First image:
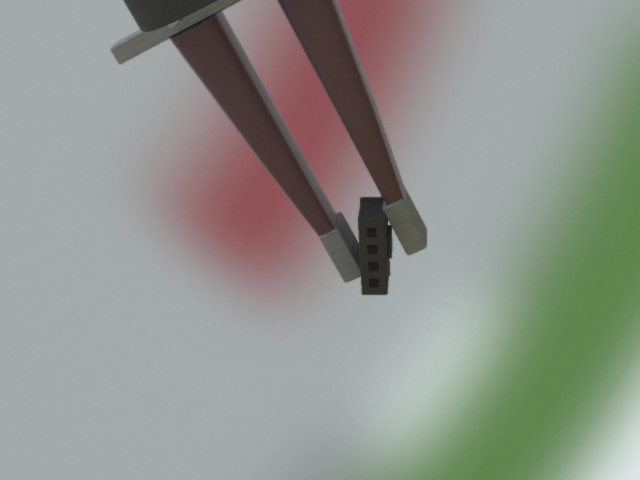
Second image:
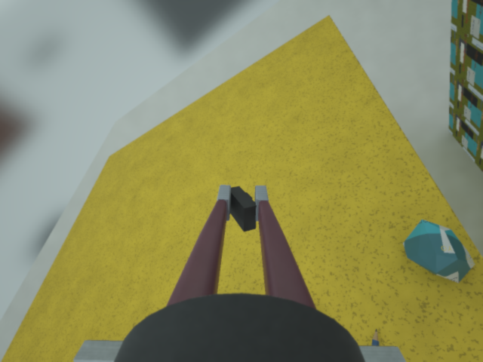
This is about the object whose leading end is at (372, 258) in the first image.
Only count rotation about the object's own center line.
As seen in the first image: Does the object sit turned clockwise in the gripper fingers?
yes
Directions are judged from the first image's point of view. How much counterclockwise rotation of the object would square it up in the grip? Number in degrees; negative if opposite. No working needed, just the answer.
24
